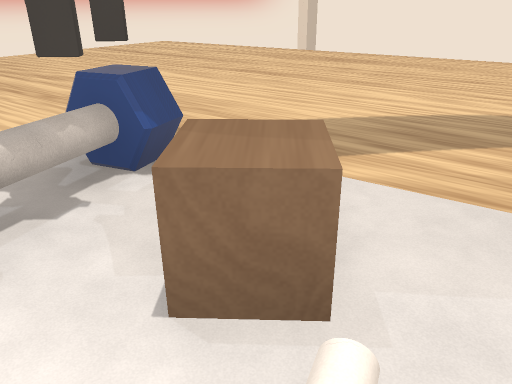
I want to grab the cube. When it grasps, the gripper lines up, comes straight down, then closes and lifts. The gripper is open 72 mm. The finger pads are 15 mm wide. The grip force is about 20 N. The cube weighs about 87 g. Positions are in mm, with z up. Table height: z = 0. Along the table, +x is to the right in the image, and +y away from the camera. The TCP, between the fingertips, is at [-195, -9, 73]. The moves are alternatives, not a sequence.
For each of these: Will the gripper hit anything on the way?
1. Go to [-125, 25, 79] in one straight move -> No.
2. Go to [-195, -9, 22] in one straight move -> Yes.
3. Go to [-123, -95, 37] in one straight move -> Yes.
